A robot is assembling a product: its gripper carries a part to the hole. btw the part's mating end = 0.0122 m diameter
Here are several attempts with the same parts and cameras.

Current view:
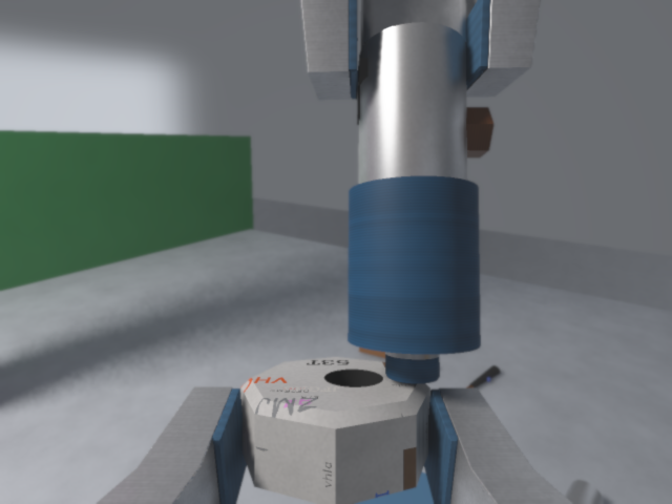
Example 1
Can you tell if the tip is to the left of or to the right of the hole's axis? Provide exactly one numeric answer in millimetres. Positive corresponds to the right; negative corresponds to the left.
13

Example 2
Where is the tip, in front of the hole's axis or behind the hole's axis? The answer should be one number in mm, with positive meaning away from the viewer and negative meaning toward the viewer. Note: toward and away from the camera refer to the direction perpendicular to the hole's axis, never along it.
-1

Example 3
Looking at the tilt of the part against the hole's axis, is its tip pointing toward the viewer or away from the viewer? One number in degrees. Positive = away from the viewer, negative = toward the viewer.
-2

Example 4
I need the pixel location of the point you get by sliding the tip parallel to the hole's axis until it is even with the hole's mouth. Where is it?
(412, 381)

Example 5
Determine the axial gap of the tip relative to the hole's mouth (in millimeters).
1

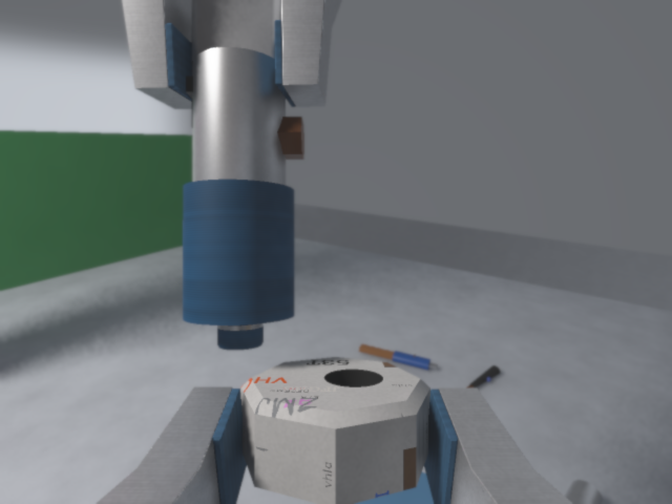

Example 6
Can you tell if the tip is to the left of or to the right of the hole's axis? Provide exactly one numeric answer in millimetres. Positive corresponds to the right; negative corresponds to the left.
-28

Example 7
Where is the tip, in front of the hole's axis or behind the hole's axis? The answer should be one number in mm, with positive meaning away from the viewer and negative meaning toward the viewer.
19

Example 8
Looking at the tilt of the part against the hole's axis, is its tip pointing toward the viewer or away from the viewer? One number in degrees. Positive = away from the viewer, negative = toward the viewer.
0

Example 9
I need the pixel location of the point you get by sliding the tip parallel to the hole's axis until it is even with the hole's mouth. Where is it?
(240, 359)

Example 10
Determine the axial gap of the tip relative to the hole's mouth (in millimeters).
4

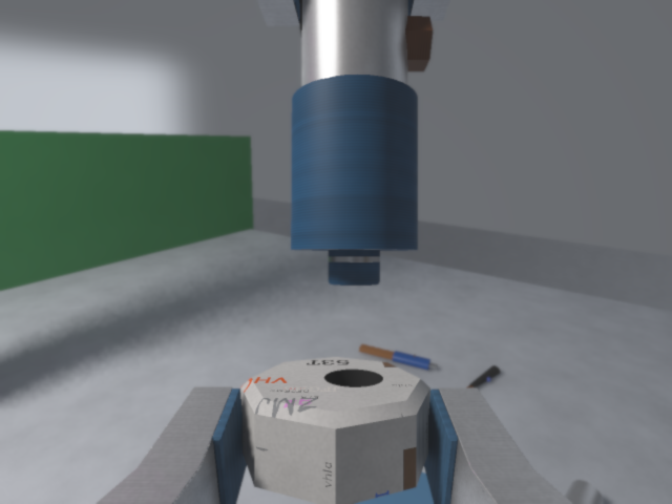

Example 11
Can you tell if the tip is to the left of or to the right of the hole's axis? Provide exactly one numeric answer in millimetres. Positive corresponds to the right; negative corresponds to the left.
0

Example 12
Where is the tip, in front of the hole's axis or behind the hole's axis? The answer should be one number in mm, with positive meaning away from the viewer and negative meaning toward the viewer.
0

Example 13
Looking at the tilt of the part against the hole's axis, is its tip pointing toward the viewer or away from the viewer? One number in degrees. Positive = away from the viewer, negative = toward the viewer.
0

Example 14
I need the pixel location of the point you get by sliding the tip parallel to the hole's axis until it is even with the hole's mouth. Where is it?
(353, 377)

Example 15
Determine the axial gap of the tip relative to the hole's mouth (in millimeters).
22

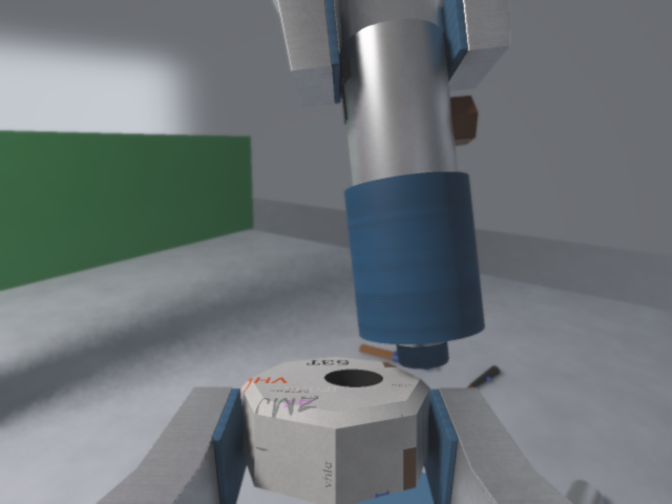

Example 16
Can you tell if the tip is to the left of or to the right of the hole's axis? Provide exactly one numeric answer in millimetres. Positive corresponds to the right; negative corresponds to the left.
16

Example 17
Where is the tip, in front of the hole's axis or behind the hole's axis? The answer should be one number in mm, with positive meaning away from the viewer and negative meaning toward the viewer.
5

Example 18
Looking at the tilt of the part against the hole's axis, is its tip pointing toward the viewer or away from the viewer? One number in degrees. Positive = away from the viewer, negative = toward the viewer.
2

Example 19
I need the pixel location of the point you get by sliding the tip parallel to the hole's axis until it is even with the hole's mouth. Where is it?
(423, 374)

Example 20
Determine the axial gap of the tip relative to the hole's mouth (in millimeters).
3

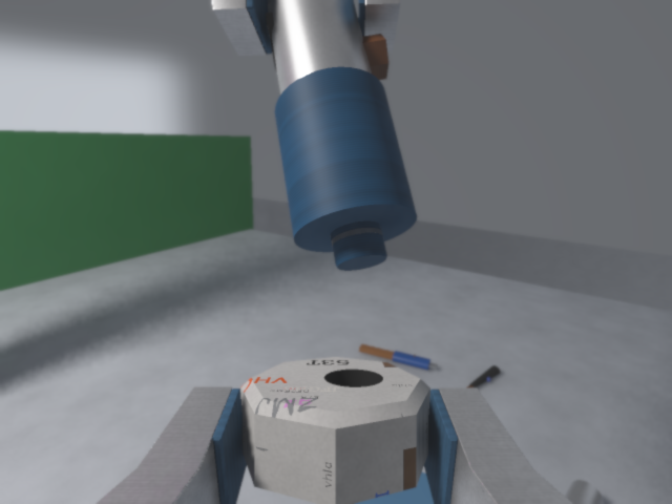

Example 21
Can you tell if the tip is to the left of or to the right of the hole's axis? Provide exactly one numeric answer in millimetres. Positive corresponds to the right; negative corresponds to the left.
2

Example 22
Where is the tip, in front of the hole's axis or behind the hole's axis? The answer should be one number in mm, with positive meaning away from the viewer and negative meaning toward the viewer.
-1

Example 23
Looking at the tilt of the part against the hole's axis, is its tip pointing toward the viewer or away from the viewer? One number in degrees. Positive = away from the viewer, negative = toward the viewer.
-16

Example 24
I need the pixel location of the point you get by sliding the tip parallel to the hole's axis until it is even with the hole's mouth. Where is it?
(361, 379)

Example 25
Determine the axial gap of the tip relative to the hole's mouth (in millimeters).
27

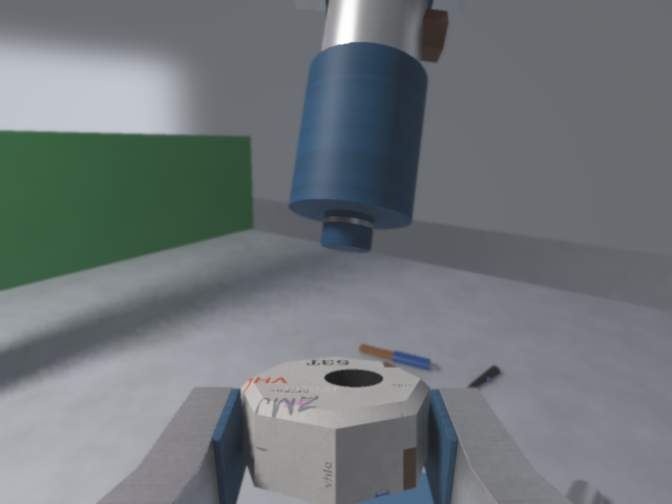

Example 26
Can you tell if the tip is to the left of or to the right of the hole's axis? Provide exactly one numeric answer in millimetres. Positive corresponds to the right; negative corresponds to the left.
-2

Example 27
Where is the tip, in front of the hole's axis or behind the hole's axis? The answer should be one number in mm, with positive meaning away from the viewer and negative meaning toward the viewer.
1

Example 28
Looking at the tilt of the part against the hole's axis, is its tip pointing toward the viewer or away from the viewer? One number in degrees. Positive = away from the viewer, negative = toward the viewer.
-6

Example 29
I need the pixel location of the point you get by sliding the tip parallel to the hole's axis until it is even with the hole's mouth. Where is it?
(344, 376)

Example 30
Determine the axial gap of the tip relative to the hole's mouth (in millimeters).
30
